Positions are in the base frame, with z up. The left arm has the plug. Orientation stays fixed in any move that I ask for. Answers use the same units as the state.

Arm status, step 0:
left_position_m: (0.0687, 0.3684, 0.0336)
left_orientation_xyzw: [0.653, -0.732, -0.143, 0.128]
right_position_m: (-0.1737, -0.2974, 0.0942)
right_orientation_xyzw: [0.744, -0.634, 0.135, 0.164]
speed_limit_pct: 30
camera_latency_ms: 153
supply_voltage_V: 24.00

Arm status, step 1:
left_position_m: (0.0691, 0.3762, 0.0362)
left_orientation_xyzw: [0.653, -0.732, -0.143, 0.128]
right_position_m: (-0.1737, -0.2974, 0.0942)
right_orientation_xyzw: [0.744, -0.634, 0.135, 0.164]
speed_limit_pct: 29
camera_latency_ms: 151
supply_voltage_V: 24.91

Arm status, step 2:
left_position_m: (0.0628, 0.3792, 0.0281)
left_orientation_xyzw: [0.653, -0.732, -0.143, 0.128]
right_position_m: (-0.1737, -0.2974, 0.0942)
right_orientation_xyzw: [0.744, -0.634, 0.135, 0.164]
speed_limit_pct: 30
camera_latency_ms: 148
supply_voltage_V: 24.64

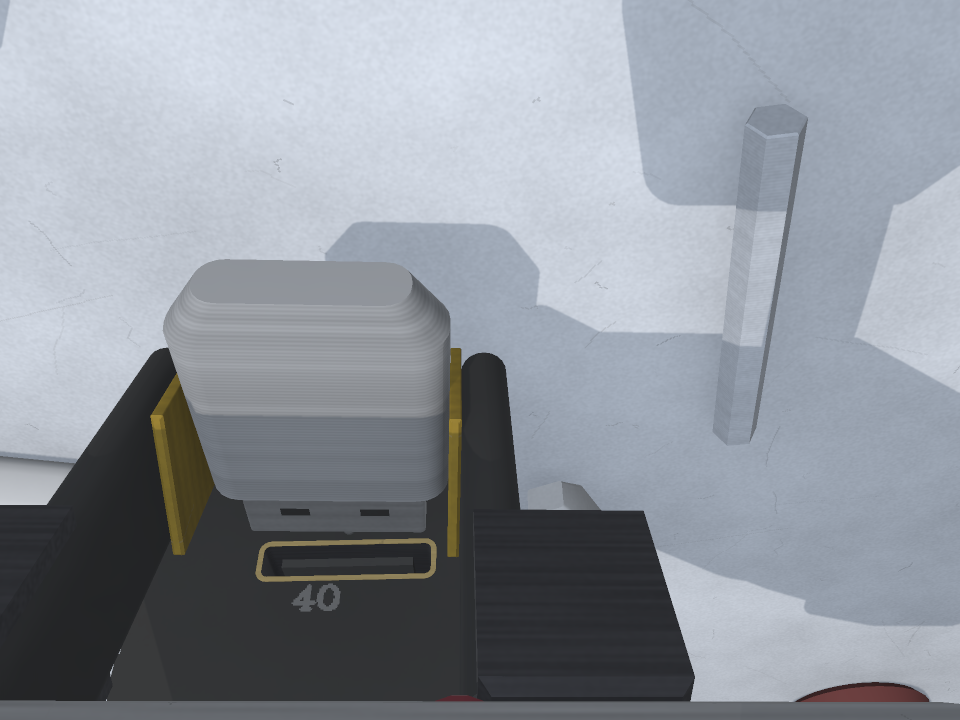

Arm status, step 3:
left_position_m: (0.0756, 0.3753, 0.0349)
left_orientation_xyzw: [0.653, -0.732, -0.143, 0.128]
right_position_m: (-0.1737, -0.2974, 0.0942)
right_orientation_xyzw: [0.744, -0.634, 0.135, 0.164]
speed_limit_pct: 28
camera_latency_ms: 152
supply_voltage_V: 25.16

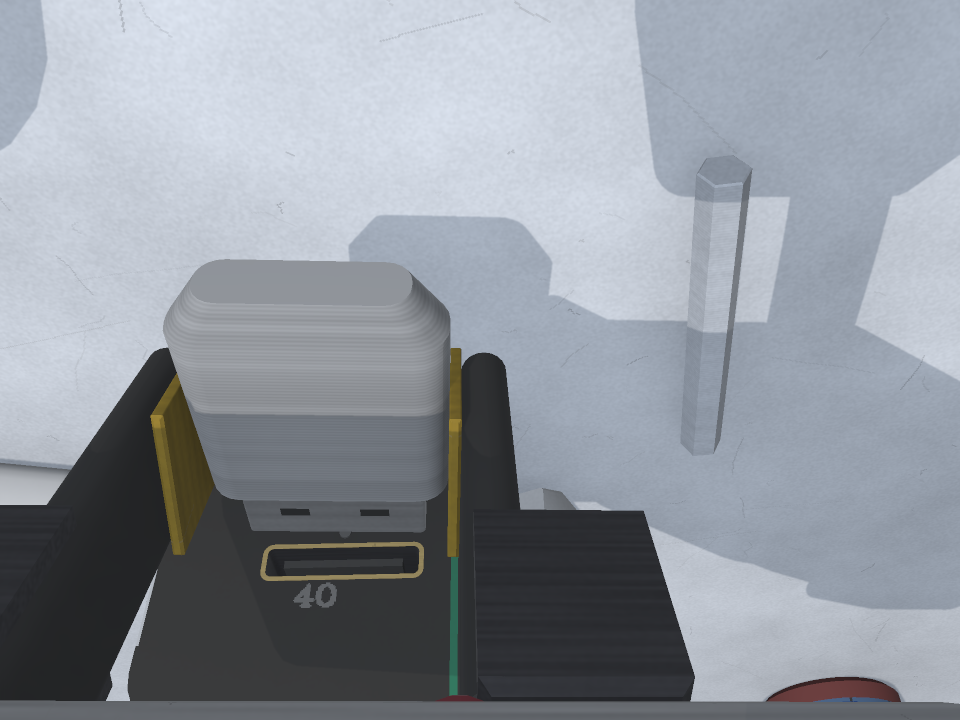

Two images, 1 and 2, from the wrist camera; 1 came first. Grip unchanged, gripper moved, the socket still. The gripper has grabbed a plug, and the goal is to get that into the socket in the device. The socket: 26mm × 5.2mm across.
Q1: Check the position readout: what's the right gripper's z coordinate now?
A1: 0.0942
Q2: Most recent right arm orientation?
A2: [0.744, -0.634, 0.135, 0.164]
